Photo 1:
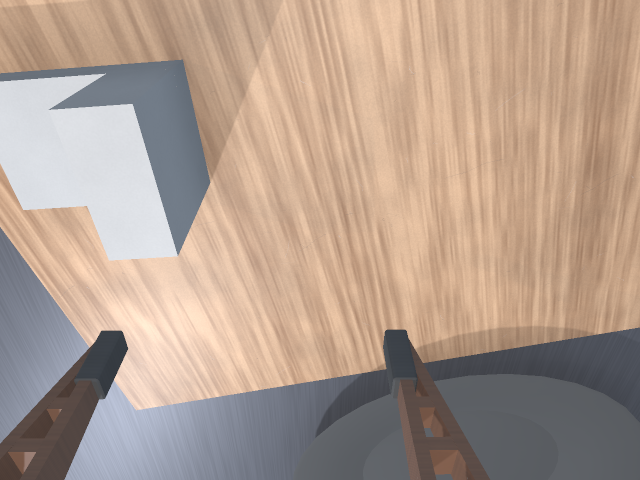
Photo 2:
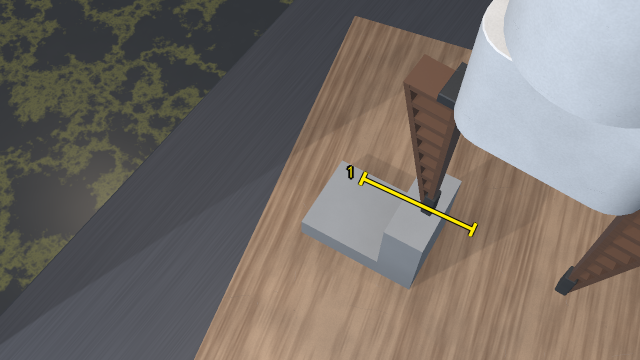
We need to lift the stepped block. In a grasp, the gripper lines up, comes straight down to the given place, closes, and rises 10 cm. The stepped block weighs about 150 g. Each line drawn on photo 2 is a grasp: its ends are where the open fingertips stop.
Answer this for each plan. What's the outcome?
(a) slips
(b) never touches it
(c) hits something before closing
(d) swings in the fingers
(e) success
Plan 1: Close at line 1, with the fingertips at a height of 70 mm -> b
